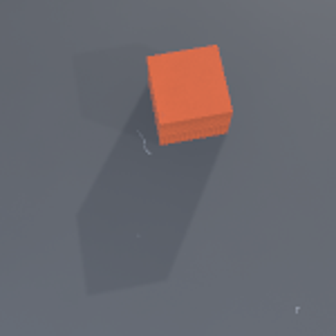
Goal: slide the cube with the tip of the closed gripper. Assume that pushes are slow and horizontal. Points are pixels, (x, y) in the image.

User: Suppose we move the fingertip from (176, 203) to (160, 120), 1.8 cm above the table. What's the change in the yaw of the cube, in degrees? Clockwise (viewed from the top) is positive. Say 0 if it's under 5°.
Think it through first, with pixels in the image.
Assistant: In the image, it goes mostly up.
The center of mass is at (188, 96). Projected to the push's height, it's at (188, 91).
The push's line passes left of the center of mass.
Pushing up, left of the center of mass, turns it clockwise.
Answer: 18
